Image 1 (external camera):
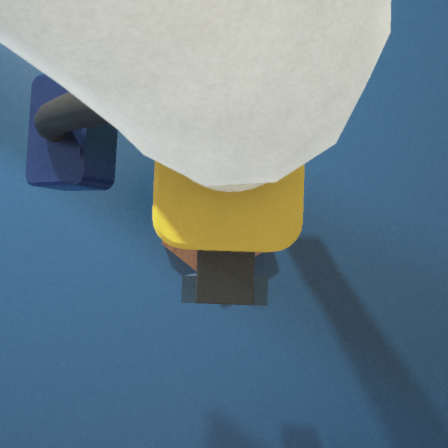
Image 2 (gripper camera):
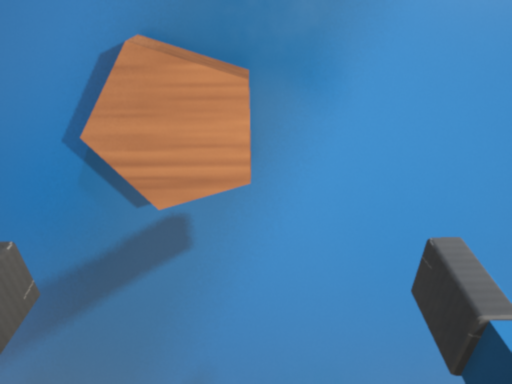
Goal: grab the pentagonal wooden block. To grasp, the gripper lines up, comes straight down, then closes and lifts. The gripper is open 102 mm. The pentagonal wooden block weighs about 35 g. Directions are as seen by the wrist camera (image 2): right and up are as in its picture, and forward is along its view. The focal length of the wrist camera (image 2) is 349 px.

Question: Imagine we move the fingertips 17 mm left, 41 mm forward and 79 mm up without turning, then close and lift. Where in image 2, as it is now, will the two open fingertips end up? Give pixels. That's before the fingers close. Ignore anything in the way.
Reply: (54, 36) and (322, 32)

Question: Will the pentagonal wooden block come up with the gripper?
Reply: No

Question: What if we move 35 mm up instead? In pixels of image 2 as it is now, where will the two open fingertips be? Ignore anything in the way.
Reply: (29, 137) and (417, 132)

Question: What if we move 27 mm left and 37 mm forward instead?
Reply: (22, 247) and (298, 244)

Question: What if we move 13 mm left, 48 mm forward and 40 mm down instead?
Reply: (75, 343) and (329, 341)

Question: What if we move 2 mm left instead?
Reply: (21, 269) and (409, 265)
